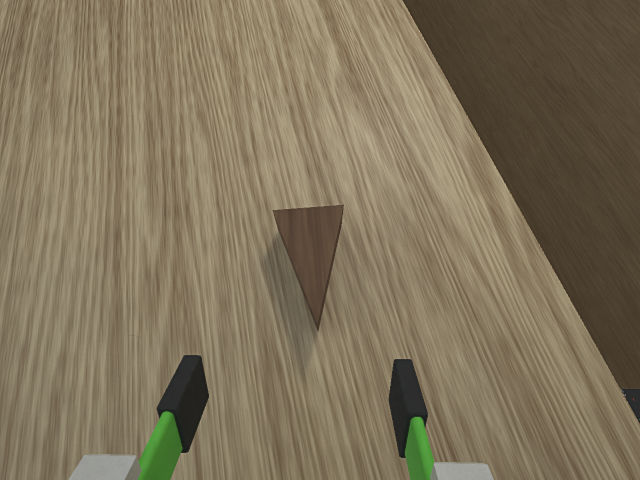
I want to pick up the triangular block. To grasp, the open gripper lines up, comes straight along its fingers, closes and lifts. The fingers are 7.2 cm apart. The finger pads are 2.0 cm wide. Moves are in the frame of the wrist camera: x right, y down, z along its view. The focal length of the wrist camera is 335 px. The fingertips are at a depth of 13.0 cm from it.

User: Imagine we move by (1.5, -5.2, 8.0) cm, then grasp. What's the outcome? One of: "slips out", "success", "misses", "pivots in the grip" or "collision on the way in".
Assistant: success

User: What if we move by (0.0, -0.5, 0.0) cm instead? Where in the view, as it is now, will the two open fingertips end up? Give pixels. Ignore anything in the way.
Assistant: (205, 364) and (390, 368)

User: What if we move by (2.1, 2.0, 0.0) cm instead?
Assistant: (259, 426) and (444, 430)

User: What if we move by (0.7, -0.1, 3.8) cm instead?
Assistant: (245, 344) and (388, 346)

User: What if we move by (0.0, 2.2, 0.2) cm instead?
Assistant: (207, 430) and (389, 434)
